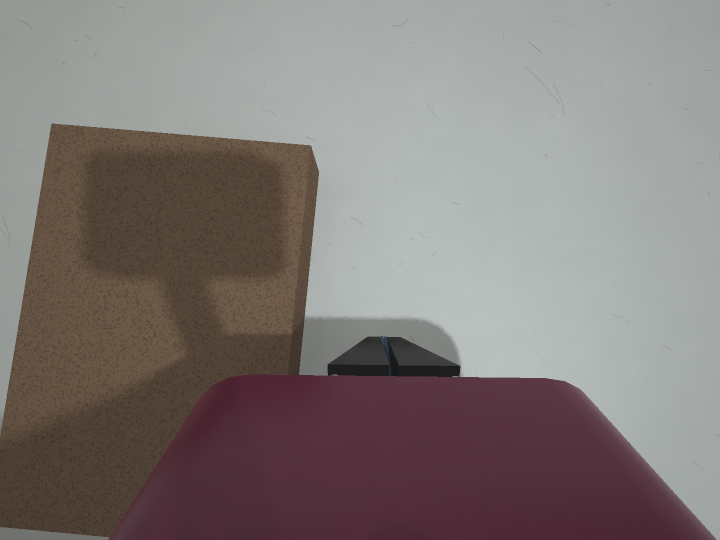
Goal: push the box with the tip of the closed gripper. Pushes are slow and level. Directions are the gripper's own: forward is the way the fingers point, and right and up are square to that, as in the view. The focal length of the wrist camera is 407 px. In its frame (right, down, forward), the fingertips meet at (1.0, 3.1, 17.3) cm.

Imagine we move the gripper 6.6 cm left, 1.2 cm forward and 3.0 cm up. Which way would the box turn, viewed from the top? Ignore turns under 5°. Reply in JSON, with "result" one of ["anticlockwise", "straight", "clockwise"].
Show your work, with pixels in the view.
The push goes from (383, 343) to (230, 266).
In the view, it goes mostly left.
The center of mass is at (174, 325). Projected to the push's height, it's at (179, 325).
The push's line passes above the center of mass.
Pushing left, above the center of mass, turns it counterclockwise.
Answer: {"result": "anticlockwise"}

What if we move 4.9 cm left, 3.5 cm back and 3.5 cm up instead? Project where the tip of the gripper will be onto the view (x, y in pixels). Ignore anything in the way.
(238, 294)

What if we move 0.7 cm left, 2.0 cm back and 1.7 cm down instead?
(368, 406)

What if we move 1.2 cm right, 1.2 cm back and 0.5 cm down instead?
(414, 368)

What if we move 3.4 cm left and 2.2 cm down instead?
(304, 387)

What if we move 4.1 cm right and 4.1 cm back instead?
(515, 402)
